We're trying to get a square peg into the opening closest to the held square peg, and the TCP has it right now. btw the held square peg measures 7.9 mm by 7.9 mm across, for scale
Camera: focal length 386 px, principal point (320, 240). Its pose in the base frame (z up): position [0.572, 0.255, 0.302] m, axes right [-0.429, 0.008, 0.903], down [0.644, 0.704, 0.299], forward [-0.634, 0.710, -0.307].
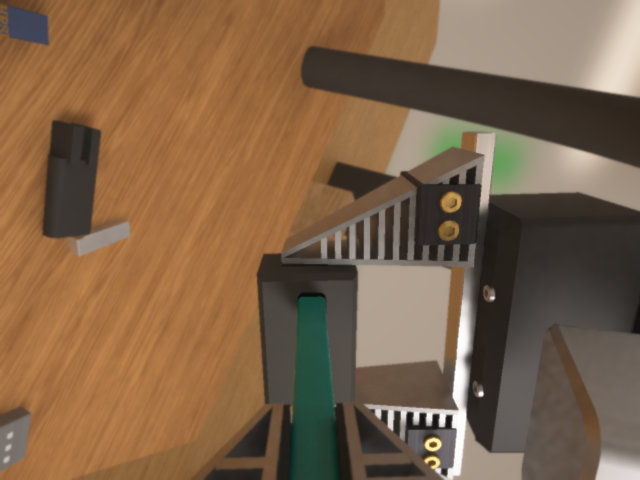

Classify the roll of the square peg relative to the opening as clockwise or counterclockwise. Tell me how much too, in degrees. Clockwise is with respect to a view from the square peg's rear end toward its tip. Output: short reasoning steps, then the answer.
Across its tip, its midline runs from (299, 308) to (323, 308)
Matched to the opening, that would run from (299, 308) to (323, 308)
So it's rolled about 0°
Answer: 0 degrees
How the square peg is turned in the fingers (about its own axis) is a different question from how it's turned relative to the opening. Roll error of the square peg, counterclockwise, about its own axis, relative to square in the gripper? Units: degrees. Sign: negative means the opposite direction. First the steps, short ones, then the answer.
Across its tip, its midline runs from (299, 308) to (323, 308)
Square in the fingers, that would run from (299, 308) to (323, 308)
So it's rolled about 0°
Answer: 0
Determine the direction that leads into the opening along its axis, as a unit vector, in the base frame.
[-0.79, 0.46, -0.41]
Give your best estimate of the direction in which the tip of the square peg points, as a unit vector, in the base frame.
[-0.79, 0.46, -0.41]
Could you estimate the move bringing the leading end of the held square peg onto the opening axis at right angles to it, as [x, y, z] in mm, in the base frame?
[0.0, 0.0, 0.0]
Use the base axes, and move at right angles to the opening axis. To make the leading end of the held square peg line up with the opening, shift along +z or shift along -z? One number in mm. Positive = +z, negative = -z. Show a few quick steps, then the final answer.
Move right ≈ 0.0 mm, along [-0.45, 0.01, 0.89]
Move farther from the camera ≈ 0.0 mm, along [0.41, 0.89, 0.20]
z: 0.0 × 0.89 + 0.0 × 0.2 = 0.0 mm
Answer: 0.0
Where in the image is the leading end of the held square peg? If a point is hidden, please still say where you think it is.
(311, 308)
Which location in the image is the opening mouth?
(311, 305)
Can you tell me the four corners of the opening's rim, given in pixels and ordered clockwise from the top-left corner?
(297, 293), (325, 292), (325, 317), (298, 317)
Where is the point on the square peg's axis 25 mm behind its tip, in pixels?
(312, 359)
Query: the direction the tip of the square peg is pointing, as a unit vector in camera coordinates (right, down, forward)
[-0.03, -0.31, 0.95]
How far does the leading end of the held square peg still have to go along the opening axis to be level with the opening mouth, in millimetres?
1.8 mm
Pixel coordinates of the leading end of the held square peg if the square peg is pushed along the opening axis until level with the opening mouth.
(311, 305)
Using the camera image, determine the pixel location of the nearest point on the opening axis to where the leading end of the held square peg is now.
(311, 308)
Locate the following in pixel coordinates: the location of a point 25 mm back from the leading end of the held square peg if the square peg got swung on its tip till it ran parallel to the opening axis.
(312, 359)
